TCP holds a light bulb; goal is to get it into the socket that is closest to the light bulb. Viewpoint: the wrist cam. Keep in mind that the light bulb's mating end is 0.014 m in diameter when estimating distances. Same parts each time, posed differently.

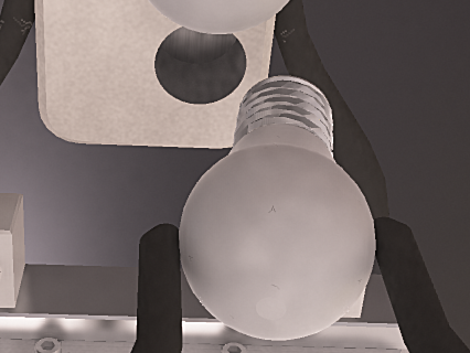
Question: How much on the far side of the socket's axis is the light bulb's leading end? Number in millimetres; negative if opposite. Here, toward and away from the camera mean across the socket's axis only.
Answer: 4.7

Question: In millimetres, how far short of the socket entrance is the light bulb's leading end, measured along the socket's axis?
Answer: 10.8 mm

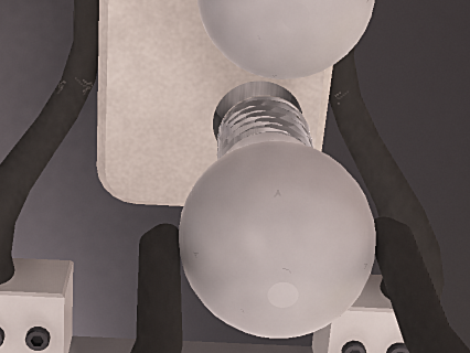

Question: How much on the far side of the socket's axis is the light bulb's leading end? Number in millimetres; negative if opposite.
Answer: -1.5

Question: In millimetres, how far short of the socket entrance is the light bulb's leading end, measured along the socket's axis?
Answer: 8.3 mm
